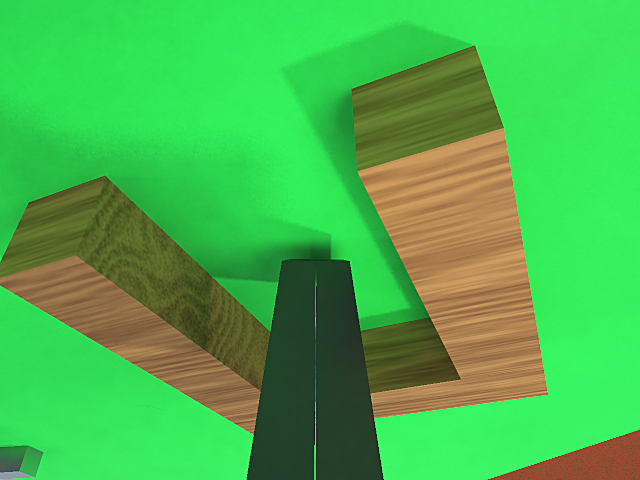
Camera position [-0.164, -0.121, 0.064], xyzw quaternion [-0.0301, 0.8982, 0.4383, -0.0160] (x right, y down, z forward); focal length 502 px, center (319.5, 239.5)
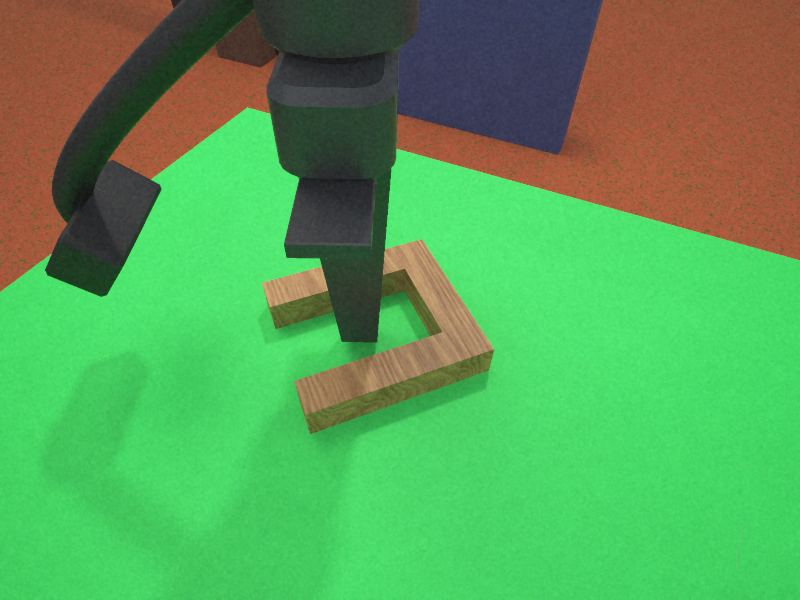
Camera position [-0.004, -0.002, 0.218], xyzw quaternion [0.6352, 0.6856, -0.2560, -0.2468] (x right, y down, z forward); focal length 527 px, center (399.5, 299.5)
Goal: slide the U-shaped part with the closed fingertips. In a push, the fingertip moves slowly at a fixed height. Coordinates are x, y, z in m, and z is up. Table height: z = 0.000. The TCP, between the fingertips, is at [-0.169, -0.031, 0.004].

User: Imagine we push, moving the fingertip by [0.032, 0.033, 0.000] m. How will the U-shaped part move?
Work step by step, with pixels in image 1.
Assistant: The push goes from [315, 278] to [185, 342].
In image 1, it goes mostly left.
The center of mass is at [336, 326]. Projected to the push's height, it's at [336, 309].
The push's line passes above the center of mass.
Pushing left, above the center of mass, turns it counterclockwise.
Answer: It slides, and turns counterclockwise by about 10° (seen from above).

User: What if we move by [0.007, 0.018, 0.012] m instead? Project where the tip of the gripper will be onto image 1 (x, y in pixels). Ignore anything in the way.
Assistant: [278, 366]

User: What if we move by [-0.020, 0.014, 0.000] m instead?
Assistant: [395, 314]

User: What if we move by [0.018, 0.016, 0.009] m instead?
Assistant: [230, 347]

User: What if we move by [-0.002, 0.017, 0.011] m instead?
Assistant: [319, 360]
